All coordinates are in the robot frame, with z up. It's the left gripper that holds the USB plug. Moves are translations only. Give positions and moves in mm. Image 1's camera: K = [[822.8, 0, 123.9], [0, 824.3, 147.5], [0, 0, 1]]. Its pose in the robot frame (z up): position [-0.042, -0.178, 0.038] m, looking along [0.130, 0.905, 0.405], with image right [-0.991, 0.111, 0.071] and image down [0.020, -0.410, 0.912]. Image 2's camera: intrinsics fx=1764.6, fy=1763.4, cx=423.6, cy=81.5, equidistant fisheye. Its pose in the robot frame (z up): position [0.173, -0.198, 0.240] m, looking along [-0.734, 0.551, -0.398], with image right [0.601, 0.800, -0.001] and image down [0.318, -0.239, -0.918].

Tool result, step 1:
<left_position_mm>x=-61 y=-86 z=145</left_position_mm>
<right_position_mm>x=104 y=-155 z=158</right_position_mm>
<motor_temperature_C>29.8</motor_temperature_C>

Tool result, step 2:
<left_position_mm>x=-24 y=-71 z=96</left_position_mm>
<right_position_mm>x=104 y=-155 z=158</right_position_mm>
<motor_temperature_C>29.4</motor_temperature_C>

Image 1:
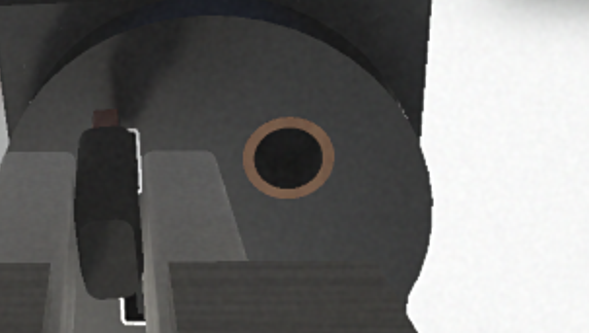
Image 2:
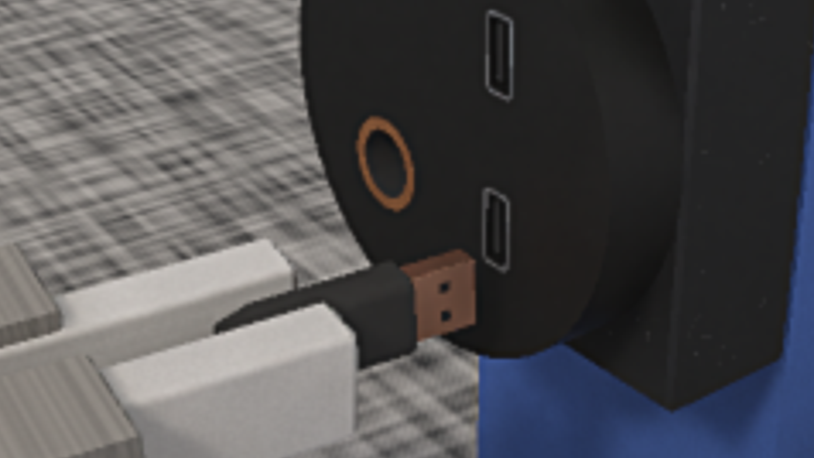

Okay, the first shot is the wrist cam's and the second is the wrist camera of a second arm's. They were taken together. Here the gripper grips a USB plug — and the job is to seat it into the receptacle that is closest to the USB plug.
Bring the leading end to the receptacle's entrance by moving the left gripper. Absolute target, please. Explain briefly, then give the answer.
Now at x=-24 y=-71 z=96
Move by x=-2 y=7 z=7
x: -24 - 2 = -26
y: -71 + 7 = -64
z: 96 + 7 = 103
Final answer: x=-26 y=-64 z=103

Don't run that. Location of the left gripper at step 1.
x=-61 y=-86 z=145
